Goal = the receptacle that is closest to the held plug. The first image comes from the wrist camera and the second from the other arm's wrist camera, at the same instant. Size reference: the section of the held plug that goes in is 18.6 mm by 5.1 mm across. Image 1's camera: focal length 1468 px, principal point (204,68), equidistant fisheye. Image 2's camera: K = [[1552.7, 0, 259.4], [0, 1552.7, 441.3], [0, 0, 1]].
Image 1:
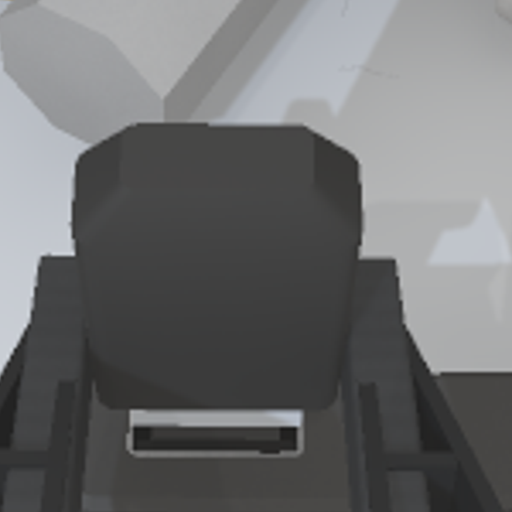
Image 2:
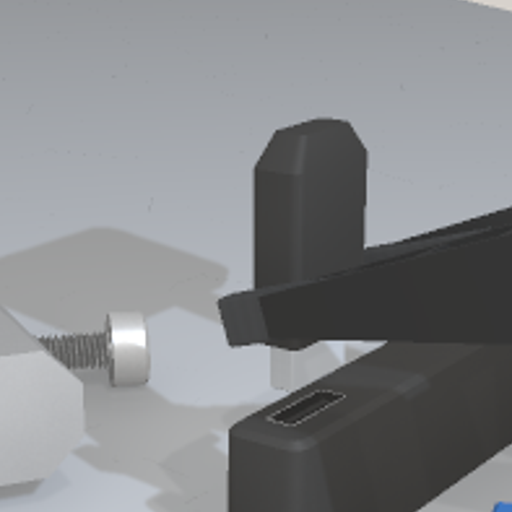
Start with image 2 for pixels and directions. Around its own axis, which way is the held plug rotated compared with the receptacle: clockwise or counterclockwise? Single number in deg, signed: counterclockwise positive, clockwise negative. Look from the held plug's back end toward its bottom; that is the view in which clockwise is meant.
0
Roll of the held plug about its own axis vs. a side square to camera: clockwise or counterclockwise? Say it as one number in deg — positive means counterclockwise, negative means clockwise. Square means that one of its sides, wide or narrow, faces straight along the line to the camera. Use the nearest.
-32
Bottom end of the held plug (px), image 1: (217,406)
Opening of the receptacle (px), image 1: (215,430)
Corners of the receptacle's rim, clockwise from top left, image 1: (133,407), (298,408), (299,453), (131,452)
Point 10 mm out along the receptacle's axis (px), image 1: (215,392)
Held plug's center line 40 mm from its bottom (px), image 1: (217,209)
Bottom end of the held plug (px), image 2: (307,376)
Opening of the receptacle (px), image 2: (306,407)
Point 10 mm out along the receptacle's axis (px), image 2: (307,358)
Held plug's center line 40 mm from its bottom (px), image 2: (311,170)
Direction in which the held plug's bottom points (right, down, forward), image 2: [-0.01, 0.92, 0.39]
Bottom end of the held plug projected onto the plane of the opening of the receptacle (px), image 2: (306,406)
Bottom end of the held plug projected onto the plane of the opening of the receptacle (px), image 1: (217,429)
